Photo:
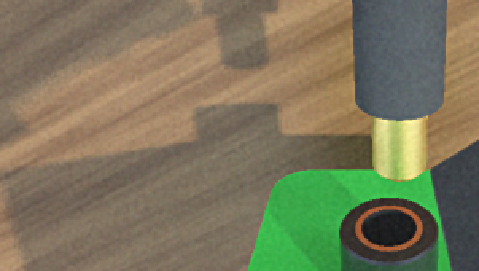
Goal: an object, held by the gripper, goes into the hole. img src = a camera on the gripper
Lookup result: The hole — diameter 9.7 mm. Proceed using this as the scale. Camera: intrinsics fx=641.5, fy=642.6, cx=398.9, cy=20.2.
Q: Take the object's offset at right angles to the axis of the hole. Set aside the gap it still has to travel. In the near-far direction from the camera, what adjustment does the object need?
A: Move it nearer the camera.
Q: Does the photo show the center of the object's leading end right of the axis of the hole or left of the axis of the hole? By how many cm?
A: Right, 0.19 cm
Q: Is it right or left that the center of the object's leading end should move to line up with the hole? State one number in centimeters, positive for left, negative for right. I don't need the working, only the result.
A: 0.19
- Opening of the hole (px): (389, 227)
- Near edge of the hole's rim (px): (388, 247)
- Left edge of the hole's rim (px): (361, 227)
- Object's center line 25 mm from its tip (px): (399, 35)
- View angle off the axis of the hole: 50°
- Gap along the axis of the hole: 1.03 cm
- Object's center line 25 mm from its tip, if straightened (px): (399, 35)
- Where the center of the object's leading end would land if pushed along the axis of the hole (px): (399, 219)
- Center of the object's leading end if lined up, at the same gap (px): (388, 178)
